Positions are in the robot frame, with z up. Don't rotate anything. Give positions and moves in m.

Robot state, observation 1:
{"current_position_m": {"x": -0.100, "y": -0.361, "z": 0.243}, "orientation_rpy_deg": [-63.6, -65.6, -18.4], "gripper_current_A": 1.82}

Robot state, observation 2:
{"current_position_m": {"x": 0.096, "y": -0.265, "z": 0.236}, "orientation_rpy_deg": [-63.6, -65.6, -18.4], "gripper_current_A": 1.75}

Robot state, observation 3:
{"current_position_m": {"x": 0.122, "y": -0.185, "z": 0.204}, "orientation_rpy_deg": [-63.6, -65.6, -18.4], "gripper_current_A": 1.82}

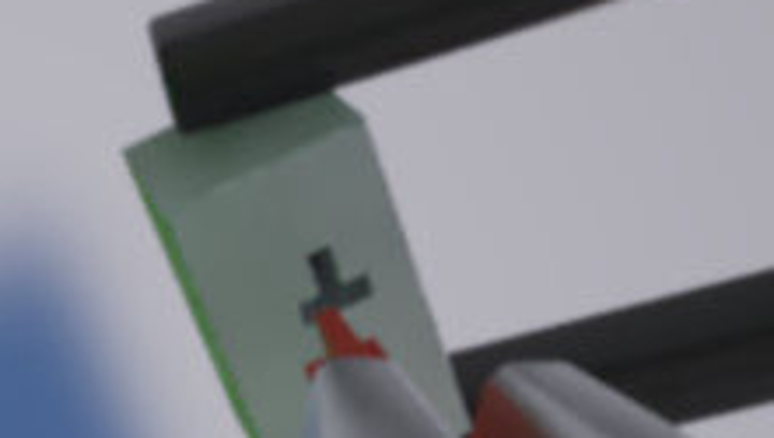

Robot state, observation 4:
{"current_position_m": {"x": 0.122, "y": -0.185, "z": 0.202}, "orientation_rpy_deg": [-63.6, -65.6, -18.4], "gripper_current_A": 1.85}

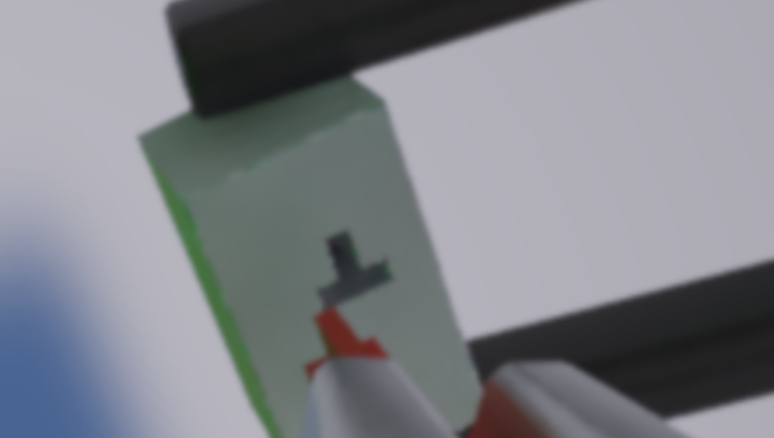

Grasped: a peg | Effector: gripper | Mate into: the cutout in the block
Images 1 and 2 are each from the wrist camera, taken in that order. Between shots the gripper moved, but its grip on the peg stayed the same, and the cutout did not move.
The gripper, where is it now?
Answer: {"x": 0.122, "y": -0.185, "z": 0.202}

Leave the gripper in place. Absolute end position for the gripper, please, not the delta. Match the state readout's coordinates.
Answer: {"x": 0.122, "y": -0.185, "z": 0.202}

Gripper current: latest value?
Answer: 1.85 A
